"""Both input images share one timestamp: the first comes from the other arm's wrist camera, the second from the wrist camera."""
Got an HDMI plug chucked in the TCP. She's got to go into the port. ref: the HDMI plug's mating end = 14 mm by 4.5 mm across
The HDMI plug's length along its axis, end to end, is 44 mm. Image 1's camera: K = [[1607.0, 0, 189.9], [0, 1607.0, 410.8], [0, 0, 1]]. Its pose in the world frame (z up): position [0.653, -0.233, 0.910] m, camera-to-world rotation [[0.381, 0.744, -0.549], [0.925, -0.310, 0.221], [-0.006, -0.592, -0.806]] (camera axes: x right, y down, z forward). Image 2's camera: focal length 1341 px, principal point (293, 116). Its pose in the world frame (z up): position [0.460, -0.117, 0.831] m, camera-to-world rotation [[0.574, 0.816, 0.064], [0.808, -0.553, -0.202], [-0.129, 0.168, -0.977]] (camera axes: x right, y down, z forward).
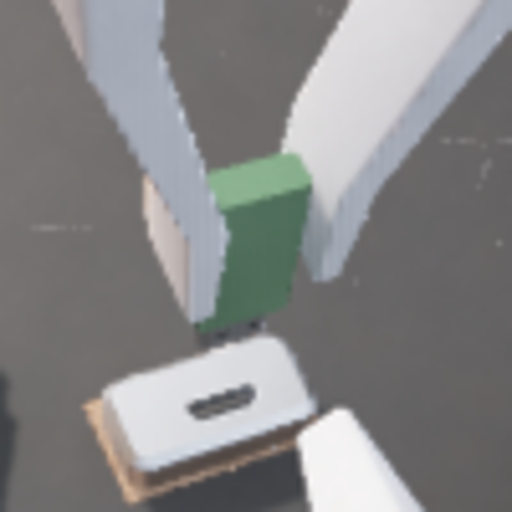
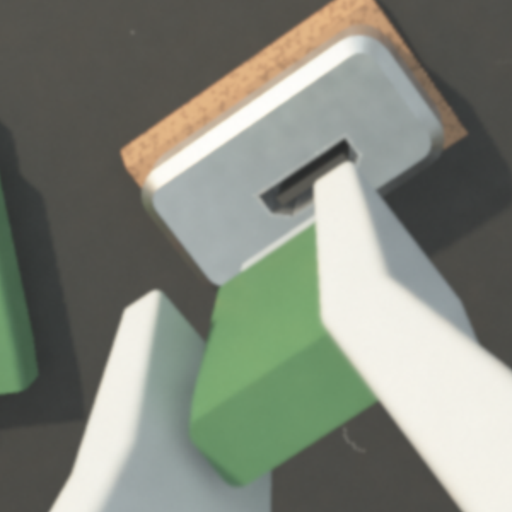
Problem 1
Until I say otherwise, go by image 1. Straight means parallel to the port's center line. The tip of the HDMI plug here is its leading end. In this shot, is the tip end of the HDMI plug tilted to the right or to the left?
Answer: It's tilted to the left.
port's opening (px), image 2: (312, 181)

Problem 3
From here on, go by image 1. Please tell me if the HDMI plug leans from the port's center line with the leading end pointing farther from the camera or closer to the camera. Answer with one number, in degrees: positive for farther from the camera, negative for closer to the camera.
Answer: -1
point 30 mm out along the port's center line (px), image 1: (231, 318)
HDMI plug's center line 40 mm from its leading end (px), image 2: (290, 389)
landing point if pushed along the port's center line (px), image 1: (223, 403)
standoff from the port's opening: 25.2 mm
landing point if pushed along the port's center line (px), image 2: (313, 181)
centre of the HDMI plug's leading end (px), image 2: (301, 245)
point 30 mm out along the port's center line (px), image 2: (297, 259)
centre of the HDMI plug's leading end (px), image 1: (230, 333)
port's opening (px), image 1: (222, 403)
